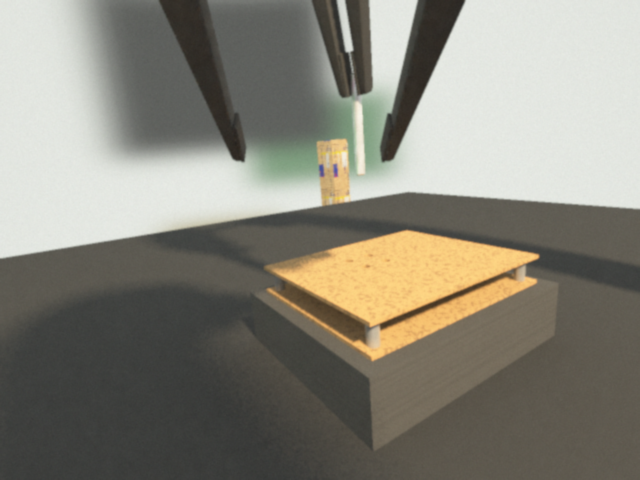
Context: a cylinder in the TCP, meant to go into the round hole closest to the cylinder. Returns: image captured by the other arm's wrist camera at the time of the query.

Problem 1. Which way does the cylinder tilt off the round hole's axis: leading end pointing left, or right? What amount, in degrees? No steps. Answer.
Right, 0.2°
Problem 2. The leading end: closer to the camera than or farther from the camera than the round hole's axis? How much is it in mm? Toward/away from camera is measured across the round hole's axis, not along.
0.0 mm
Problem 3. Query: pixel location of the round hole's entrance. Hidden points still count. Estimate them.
x=365, y=266
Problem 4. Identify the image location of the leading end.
x=360, y=175
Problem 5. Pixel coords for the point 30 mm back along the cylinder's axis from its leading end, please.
x=356, y=104
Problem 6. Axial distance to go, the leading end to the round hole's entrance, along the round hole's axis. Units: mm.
43.3 mm
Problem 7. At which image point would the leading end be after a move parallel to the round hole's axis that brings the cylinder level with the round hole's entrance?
x=365, y=266
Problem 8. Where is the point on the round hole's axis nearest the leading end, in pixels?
x=360, y=175
